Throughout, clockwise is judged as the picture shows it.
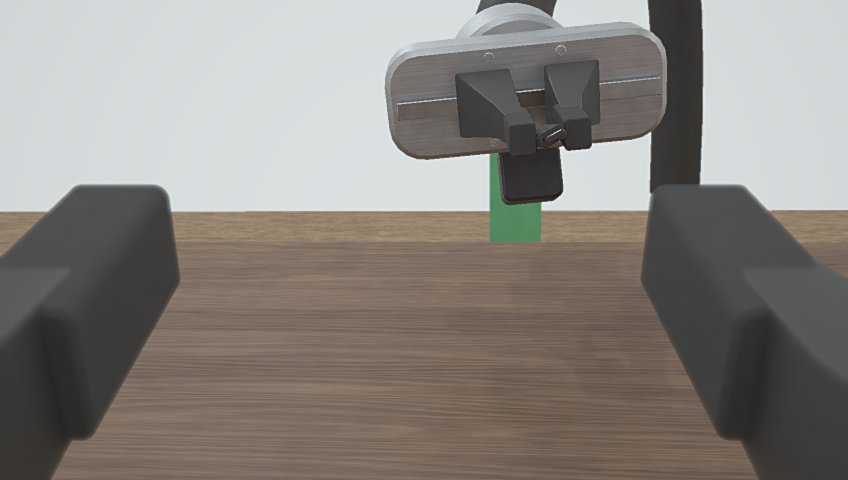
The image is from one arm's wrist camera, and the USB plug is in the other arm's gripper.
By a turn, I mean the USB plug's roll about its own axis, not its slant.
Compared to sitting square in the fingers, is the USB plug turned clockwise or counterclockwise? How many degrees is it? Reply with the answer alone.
23° counterclockwise
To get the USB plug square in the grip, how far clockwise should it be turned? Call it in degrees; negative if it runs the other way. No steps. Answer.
23
